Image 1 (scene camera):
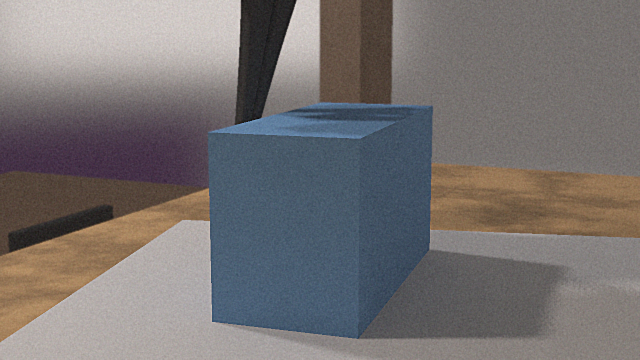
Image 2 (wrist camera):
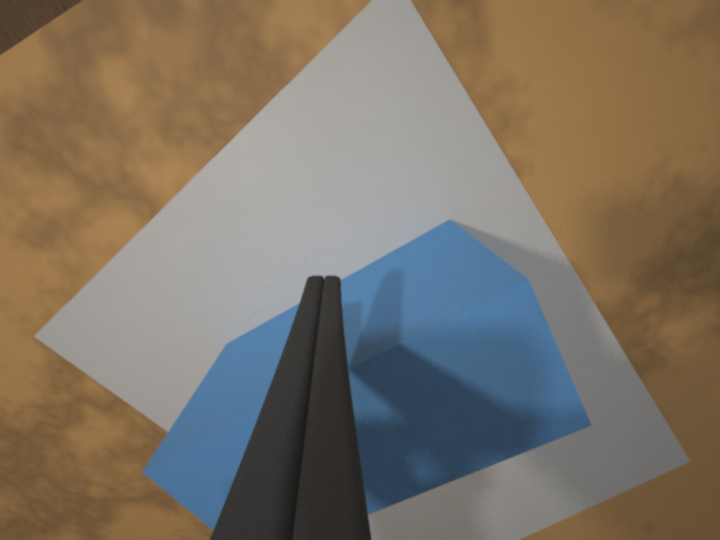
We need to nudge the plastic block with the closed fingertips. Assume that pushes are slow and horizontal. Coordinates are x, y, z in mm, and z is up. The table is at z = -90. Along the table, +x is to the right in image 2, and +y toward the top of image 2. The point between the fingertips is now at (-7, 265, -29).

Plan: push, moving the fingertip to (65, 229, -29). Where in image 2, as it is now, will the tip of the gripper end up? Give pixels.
(527, 373)

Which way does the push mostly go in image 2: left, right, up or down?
right

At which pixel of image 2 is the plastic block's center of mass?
(360, 373)

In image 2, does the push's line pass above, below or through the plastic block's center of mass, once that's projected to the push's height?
Above it

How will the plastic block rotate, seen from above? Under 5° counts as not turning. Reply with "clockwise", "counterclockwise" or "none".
clockwise

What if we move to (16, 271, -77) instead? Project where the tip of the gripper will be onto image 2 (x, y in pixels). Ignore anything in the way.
(384, 226)

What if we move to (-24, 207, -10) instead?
(272, 470)
